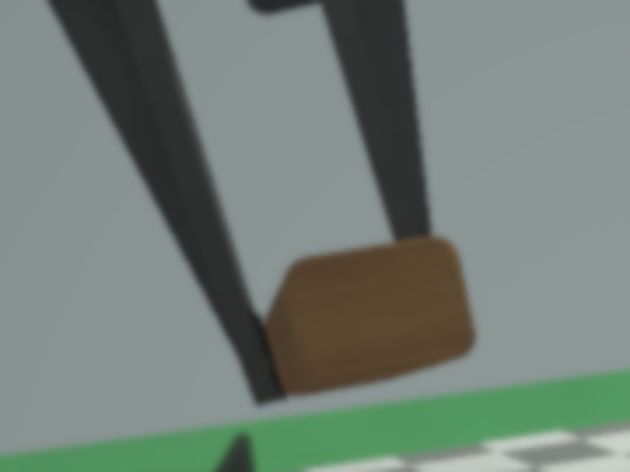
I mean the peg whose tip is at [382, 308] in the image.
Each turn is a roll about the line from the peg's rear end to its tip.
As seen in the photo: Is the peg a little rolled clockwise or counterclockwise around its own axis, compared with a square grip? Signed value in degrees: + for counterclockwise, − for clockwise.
-5
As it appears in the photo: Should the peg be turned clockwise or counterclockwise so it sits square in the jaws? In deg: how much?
counterclockwise, 5°
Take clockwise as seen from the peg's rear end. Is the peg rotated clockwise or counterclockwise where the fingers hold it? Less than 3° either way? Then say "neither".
counterclockwise
